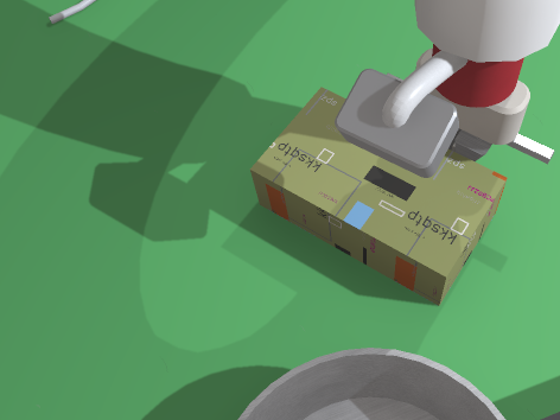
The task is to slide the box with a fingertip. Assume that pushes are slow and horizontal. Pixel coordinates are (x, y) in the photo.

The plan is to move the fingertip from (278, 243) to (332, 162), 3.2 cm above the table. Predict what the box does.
It slides, and turns clockwise by about 25° (seen from above).
